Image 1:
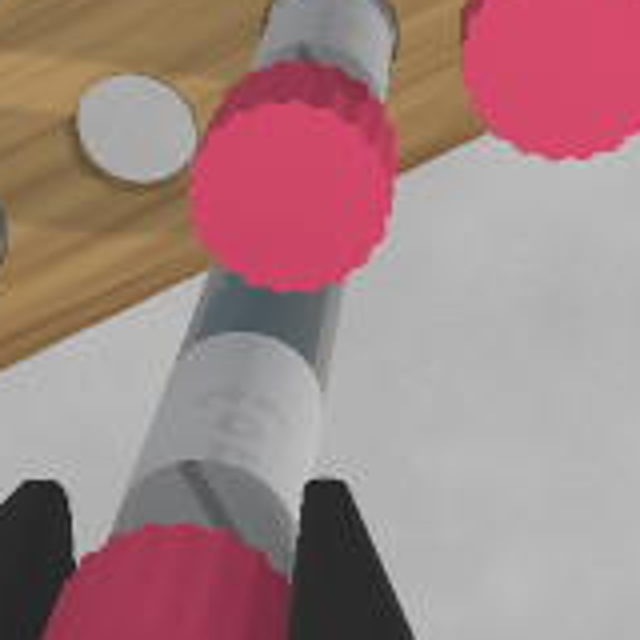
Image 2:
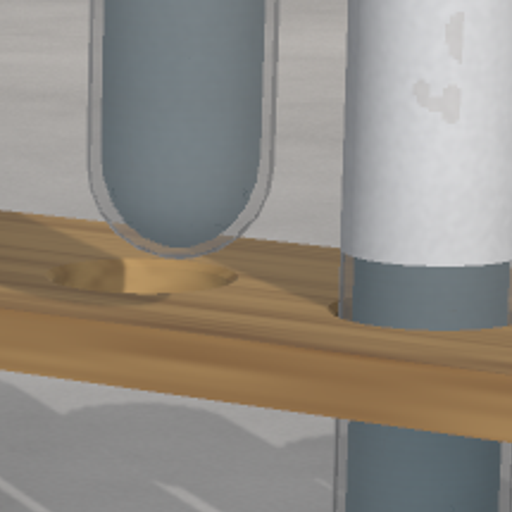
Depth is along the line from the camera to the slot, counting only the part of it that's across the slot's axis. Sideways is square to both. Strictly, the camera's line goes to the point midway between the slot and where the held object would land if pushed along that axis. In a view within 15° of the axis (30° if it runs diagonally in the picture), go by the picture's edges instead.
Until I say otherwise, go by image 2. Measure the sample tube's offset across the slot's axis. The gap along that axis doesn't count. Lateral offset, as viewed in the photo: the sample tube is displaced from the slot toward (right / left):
Right
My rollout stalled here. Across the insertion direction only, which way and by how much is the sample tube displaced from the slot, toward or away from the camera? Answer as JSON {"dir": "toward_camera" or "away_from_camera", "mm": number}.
{"dir": "toward_camera", "mm": 20}
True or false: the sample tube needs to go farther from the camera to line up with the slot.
True
